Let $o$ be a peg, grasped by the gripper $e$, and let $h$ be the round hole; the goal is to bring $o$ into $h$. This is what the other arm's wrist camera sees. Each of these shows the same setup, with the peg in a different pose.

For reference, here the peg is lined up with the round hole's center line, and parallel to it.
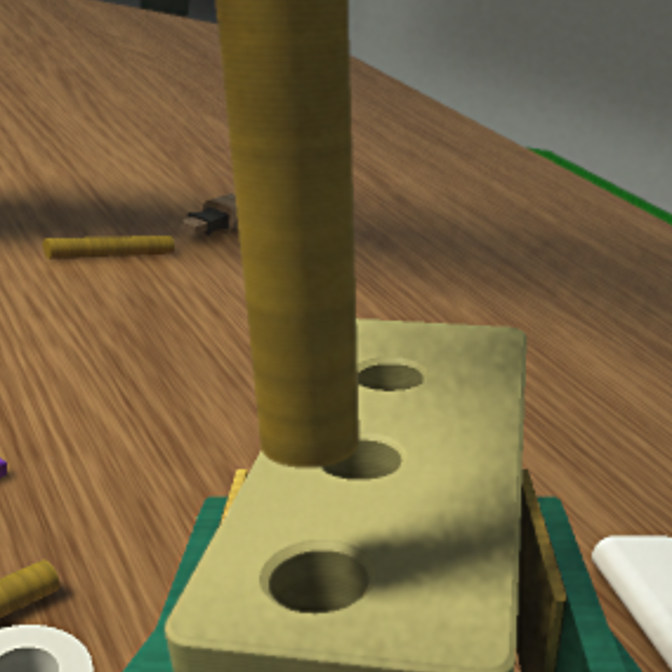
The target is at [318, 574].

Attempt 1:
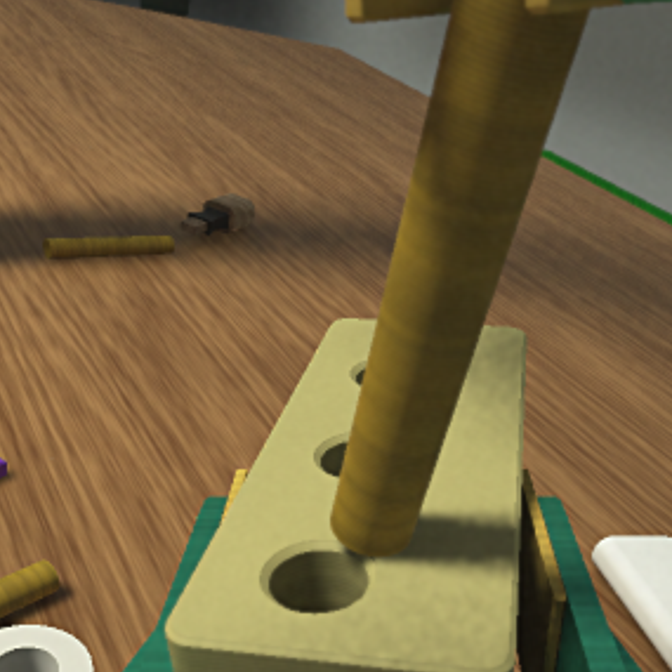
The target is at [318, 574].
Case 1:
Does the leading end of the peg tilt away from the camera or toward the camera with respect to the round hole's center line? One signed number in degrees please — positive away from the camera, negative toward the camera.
10
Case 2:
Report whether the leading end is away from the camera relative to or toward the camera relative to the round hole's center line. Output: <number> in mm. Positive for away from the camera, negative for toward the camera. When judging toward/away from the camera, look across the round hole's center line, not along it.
6
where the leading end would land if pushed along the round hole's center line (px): [371, 535]
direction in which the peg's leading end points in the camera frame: [-0.21, 0.72, 0.67]

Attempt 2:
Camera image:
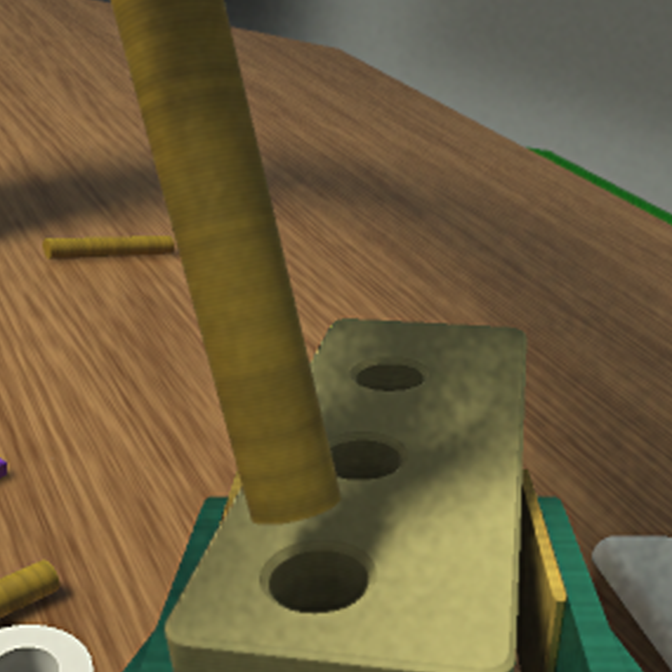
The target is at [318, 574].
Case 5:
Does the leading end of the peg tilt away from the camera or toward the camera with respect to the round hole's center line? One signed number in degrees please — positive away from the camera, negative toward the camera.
-18
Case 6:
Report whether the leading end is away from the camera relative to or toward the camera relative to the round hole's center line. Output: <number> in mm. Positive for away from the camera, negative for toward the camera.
1
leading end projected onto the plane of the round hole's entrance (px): [301, 568]
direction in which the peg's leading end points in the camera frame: [0.21, 0.94, 0.28]
